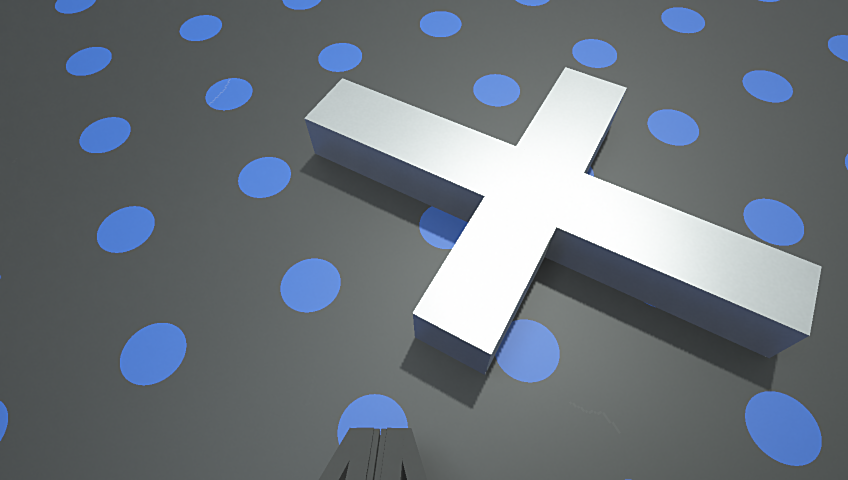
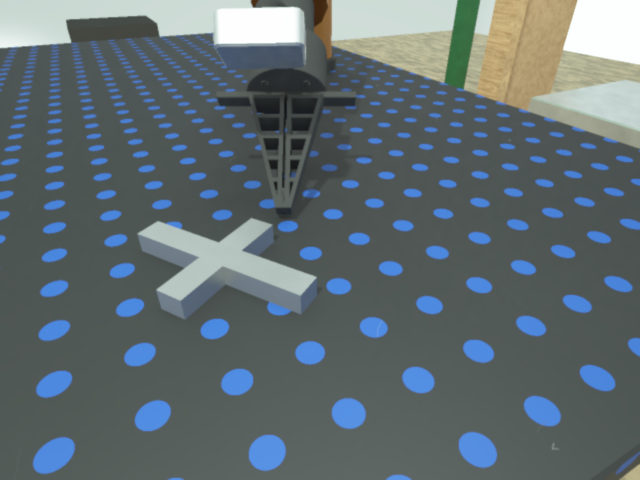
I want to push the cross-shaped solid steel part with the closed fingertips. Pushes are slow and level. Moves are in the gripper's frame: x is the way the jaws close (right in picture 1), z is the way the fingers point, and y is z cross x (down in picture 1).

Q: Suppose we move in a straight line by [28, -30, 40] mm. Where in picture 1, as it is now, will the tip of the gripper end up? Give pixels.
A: [504, 238]

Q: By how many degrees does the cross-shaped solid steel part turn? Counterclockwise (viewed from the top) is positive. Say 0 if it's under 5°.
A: 0

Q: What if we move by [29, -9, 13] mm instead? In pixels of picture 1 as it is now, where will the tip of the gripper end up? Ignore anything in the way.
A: [522, 378]

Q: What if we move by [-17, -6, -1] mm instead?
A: [292, 433]

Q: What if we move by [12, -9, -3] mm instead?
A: [444, 431]
